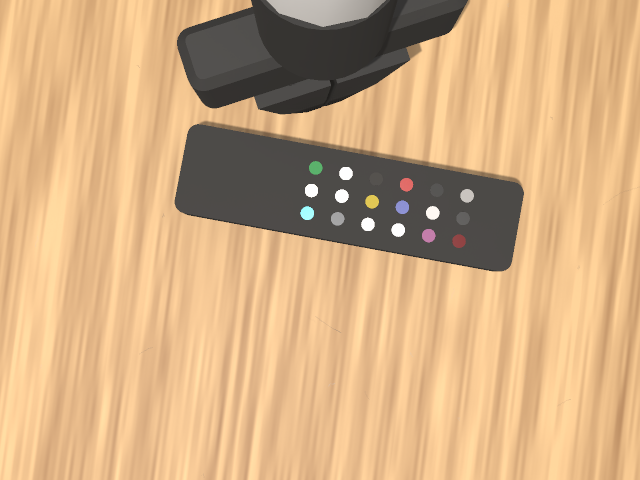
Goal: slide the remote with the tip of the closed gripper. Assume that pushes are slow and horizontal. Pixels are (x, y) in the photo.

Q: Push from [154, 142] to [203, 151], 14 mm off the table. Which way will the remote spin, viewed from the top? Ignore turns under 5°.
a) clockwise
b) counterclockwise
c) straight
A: c
